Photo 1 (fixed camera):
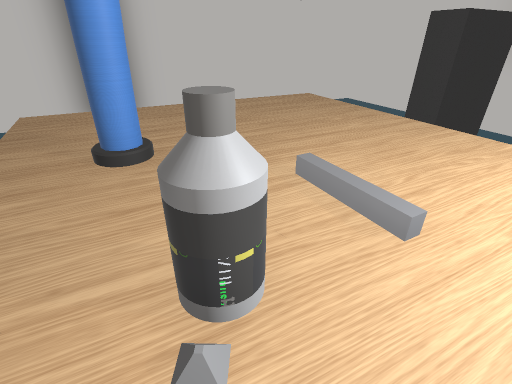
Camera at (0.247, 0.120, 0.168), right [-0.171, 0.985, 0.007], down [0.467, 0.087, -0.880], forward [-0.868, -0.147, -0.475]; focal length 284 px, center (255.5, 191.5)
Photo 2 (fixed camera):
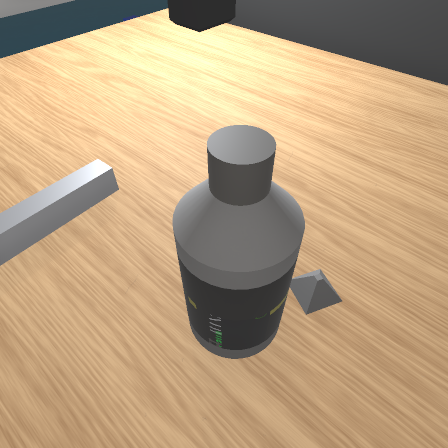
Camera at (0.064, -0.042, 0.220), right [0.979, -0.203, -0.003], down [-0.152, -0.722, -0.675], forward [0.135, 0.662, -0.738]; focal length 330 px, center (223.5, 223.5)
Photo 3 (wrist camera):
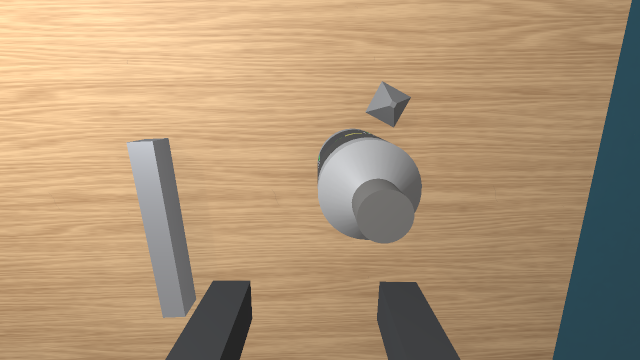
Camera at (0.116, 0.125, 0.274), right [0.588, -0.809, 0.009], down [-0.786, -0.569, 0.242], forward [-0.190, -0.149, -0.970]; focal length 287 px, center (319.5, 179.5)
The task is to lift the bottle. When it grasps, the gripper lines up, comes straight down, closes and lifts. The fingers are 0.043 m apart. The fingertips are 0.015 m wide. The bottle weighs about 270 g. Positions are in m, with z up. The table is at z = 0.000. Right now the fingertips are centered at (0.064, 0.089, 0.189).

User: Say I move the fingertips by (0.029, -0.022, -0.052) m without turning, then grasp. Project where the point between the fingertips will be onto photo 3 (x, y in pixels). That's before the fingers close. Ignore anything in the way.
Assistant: (383, 214)

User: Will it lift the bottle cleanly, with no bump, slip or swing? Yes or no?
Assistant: Yes
